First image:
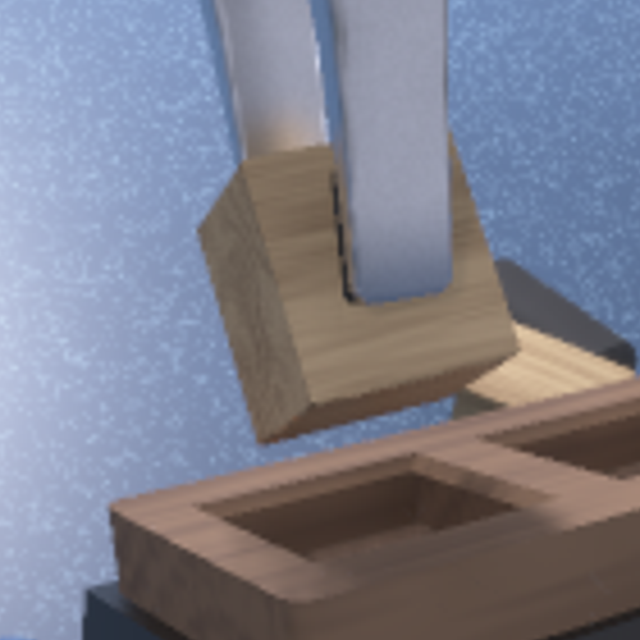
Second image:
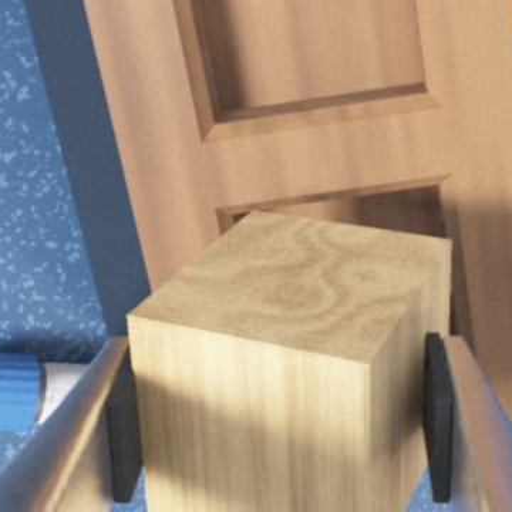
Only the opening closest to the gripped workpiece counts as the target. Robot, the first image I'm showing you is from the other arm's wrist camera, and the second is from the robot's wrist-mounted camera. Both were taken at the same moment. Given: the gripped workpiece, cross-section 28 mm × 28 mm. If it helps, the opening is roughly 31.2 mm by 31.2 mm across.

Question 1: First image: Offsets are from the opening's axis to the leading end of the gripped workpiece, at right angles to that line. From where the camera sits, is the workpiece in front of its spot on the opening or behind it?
behind
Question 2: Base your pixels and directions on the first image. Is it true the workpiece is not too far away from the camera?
No
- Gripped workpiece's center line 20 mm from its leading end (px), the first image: (341, 255)
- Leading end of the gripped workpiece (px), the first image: (385, 402)
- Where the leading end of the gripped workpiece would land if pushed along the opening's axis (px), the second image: (349, 278)
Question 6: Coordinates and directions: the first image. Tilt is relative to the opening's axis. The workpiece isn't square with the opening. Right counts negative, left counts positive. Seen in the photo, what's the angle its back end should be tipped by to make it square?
-11°
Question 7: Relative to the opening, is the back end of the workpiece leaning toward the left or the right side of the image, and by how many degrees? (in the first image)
Toward the left side, 11 degrees
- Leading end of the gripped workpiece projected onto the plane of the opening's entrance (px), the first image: (394, 497)
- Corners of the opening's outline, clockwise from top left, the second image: (230, 219), (441, 188), (465, 376), (267, 403)
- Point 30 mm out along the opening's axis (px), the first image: (346, 273)
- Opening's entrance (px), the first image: (370, 502)
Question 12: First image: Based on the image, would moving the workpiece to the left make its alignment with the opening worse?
No
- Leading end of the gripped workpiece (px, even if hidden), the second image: (350, 316)
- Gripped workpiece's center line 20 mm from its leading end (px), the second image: (290, 395)
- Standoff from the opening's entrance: 13 mm
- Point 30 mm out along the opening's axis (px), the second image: (353, 406)
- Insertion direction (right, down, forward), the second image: [0.00, -0.30, 0.95]
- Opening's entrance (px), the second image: (351, 299)
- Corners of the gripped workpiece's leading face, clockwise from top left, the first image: (262, 446), (315, 405), (518, 354), (445, 399)
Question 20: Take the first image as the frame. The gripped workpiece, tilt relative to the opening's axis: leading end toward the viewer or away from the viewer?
Toward
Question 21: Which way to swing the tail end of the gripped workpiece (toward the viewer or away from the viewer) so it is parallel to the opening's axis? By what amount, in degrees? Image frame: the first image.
Toward, 19°
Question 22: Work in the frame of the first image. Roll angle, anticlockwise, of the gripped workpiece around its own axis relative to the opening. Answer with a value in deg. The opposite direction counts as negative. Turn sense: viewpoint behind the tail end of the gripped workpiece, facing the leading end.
-9
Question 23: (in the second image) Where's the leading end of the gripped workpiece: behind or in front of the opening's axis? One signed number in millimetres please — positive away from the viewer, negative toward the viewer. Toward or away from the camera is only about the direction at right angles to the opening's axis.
-3
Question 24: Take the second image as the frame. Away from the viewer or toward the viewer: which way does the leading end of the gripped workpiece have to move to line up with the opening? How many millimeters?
Away, 3 mm
